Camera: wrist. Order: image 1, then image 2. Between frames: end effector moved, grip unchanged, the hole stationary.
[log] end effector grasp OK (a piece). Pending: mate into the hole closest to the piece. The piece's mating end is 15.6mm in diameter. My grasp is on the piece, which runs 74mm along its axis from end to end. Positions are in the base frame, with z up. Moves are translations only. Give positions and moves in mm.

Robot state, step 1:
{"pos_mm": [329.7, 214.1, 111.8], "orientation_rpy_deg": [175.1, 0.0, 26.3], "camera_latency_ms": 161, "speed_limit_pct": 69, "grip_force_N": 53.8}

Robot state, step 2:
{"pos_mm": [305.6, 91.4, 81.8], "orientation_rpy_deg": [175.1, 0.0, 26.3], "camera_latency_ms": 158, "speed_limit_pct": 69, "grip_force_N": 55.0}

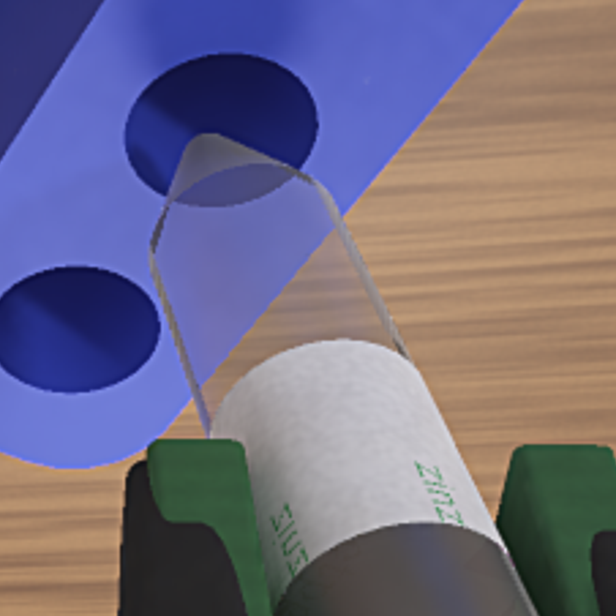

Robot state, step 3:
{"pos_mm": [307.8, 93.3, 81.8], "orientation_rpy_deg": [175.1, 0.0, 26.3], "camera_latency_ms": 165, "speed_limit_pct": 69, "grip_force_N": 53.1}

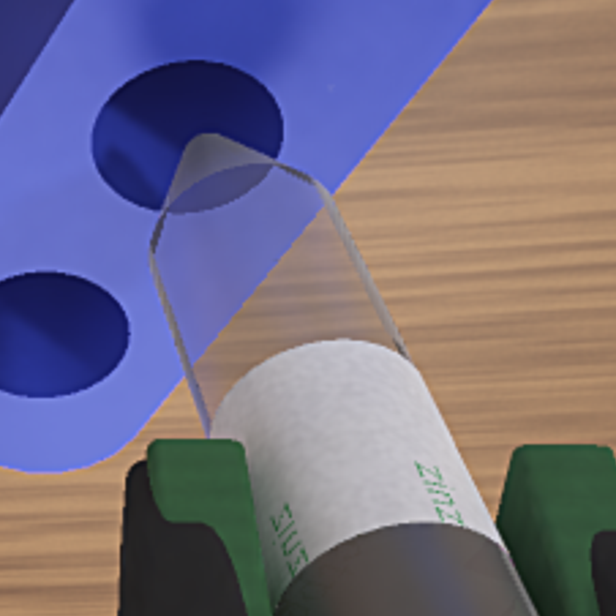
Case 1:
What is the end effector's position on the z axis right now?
81.8 mm
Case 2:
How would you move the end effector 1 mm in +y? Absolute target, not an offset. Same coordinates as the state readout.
[307.8, 94.3, 81.8]
